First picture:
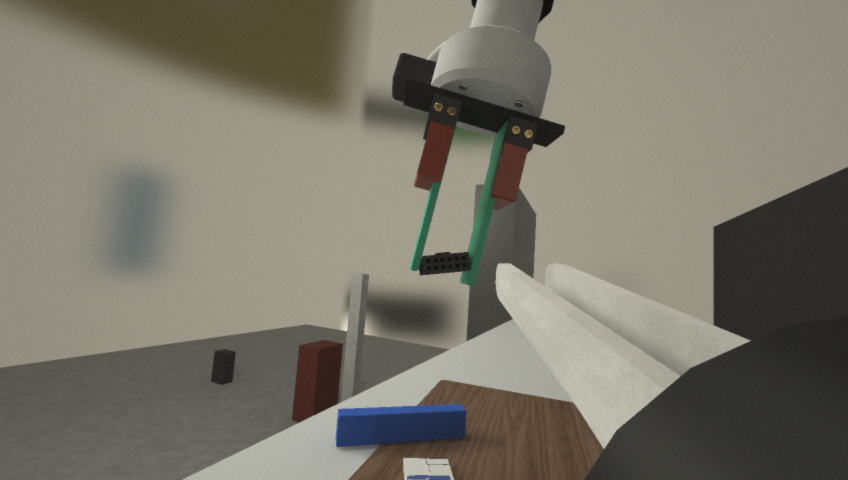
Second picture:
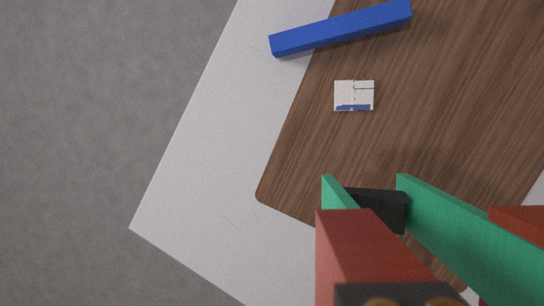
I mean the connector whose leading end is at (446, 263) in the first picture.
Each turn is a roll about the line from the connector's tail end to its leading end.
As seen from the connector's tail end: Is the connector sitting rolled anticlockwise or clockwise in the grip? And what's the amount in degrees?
Clockwise, 20°
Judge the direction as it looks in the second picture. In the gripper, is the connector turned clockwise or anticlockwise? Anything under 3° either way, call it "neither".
Clockwise
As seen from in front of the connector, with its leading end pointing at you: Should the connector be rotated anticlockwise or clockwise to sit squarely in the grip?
Clockwise
